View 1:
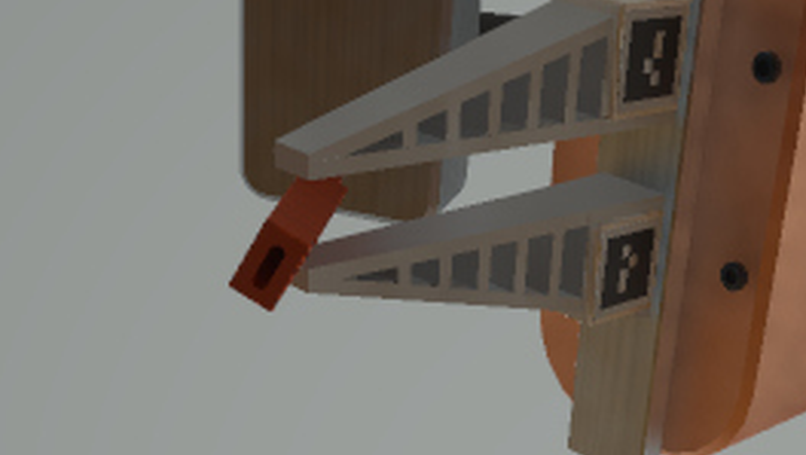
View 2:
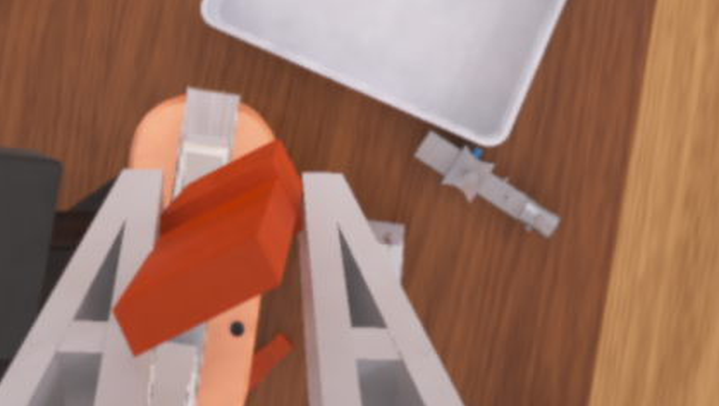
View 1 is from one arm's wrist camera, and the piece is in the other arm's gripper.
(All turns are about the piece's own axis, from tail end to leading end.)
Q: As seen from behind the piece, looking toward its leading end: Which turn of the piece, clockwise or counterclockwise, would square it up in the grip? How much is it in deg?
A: 28° clockwise
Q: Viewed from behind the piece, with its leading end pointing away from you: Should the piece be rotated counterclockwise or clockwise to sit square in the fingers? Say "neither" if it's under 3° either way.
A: Clockwise
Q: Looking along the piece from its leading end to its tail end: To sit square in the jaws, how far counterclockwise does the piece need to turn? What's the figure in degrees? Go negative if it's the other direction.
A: +28
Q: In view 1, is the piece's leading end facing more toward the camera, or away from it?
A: Toward
